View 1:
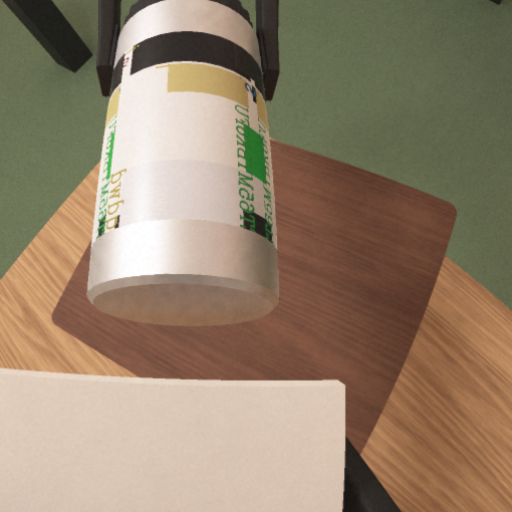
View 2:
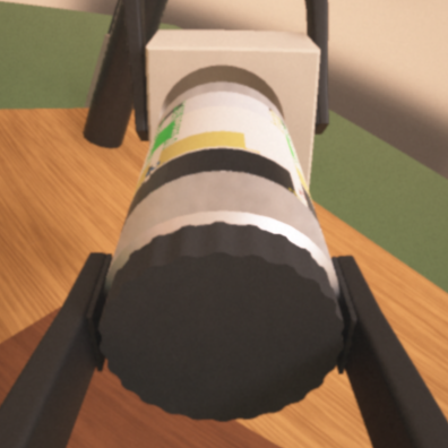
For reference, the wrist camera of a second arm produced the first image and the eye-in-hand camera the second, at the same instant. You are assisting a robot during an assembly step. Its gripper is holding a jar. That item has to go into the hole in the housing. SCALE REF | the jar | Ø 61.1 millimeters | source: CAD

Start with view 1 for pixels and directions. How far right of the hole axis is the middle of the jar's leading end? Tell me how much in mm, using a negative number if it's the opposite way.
0.0

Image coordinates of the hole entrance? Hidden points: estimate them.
(180, 387)

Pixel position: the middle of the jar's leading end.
(182, 309)

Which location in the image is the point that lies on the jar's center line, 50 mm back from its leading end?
(186, 172)

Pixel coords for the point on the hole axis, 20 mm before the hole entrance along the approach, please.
(182, 324)

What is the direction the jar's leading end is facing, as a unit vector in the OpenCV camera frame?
[-0.04, 0.96, -0.29]

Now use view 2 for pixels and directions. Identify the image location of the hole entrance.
(221, 126)

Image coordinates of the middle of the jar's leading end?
(221, 145)

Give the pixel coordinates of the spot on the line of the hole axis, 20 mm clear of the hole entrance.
(221, 141)

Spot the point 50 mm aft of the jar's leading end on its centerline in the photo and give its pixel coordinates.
(221, 198)

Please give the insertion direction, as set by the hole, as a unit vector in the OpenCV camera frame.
[0.01, -0.36, 0.93]

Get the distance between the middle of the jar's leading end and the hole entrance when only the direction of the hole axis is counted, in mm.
25.0 mm

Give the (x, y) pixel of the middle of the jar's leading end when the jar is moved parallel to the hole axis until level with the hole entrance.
(221, 126)

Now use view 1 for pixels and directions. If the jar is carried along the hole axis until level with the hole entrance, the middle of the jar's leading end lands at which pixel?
(180, 387)
